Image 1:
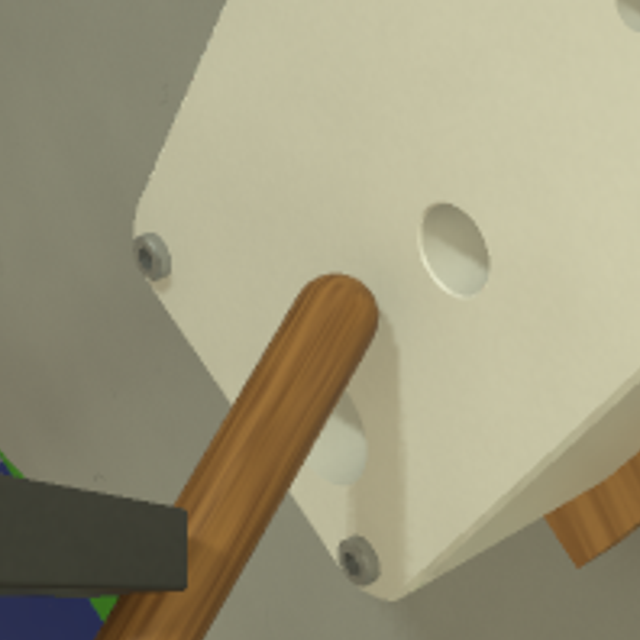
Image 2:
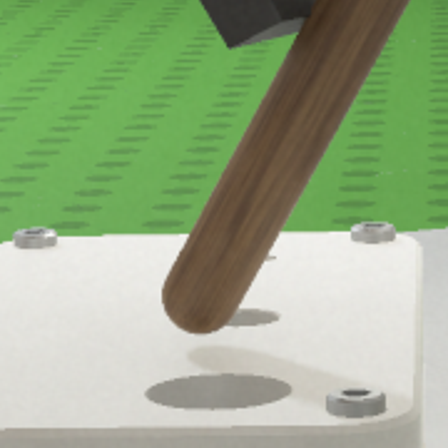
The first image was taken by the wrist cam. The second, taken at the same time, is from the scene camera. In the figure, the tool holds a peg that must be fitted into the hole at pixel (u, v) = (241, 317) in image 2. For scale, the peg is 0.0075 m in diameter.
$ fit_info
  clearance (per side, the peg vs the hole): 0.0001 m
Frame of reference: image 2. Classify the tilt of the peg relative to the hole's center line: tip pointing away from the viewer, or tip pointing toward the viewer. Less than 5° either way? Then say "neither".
Away
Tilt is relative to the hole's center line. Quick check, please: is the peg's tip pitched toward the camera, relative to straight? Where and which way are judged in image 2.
No
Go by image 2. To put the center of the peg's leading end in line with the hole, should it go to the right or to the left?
Right
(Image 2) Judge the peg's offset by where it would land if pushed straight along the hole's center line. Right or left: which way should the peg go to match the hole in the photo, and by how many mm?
Right, 5.6 mm
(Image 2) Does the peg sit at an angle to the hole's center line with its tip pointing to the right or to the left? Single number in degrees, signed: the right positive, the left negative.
-27.6
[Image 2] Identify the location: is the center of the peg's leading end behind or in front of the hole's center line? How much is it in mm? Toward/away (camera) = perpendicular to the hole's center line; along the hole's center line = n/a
10.6 mm in front
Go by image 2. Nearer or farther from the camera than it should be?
nearer
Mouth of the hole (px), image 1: (452, 250)
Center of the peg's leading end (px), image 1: (354, 284)
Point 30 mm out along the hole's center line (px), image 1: (150, 381)
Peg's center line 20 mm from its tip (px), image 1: (246, 471)
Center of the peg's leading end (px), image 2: (183, 326)
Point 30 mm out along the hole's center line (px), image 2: (232, 16)
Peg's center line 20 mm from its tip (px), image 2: (277, 155)
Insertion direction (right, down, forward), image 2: [0.03, 0.98, 0.21]
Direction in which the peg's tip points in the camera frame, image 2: [-0.44, 0.79, 0.42]
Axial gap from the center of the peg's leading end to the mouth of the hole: 1.7 mm
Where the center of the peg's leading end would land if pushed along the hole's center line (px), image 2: (184, 343)
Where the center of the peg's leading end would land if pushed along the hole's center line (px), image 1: (368, 278)
